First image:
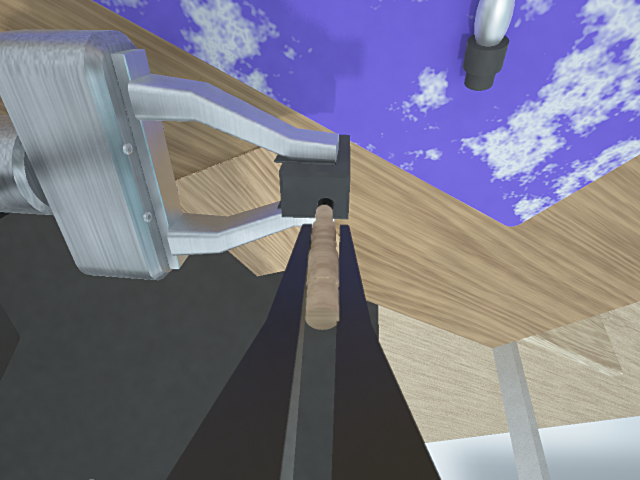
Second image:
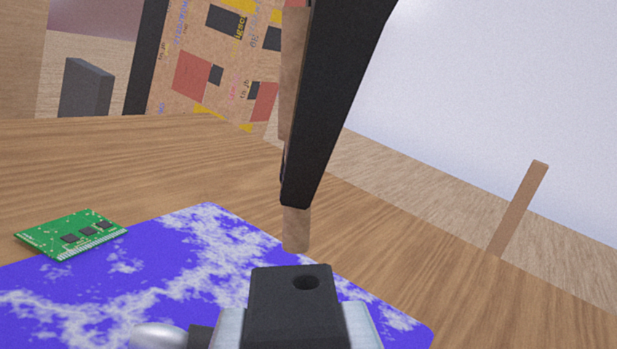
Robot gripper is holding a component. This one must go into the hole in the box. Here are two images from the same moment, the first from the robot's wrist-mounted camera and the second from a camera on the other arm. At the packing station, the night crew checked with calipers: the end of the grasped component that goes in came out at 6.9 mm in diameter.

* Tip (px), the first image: (324, 211)
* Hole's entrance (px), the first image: (325, 205)
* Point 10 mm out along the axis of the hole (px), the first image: (324, 217)
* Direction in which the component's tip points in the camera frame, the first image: [0.02, -0.61, 0.80]
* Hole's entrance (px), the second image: (306, 281)
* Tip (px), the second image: (295, 248)
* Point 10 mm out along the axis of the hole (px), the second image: (305, 246)
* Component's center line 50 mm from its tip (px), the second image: (303, 40)
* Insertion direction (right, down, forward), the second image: [0.03, 0.94, 0.33]
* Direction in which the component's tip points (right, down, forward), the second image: [-0.04, 0.96, 0.29]
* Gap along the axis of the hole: 9.9 mm
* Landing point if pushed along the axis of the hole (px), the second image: (297, 282)
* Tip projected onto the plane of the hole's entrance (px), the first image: (325, 200)
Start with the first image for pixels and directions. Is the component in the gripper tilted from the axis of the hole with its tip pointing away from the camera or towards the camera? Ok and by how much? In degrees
Towards, 4°
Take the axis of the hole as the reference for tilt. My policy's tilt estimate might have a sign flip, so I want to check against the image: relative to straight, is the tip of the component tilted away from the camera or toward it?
The tip is tilted toward the camera.
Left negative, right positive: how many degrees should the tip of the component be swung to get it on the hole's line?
3°
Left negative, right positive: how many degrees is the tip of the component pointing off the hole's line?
-3°
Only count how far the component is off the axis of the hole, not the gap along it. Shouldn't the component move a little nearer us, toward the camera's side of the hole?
No
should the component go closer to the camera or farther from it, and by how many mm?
farther from the camera, 2.4 mm
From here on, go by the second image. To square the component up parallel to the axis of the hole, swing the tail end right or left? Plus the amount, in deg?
Left, 4°
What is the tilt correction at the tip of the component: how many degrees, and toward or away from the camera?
3° away from the camera
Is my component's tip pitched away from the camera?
No.
